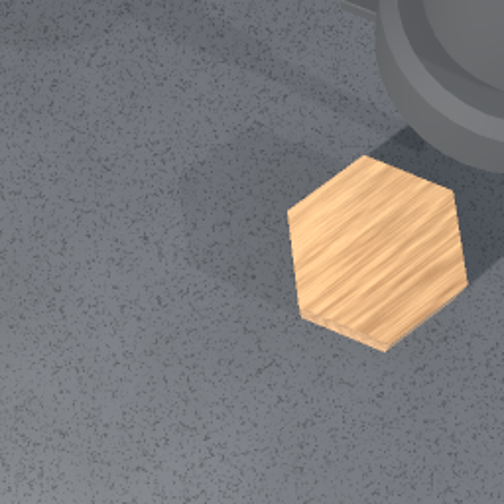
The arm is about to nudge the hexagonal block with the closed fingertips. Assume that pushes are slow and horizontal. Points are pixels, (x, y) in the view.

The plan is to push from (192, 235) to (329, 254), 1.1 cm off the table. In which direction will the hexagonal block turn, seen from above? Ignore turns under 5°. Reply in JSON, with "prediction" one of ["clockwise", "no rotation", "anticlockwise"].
{"prediction": "no rotation"}
